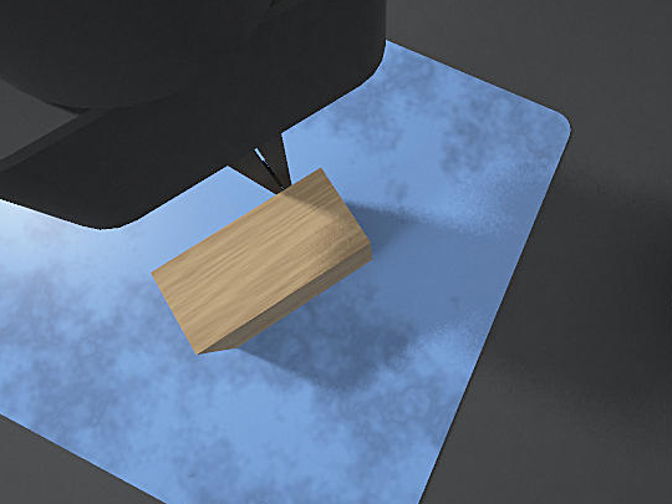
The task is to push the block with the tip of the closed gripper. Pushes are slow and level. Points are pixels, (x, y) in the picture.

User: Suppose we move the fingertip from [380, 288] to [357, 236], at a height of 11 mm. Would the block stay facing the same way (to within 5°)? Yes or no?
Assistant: No
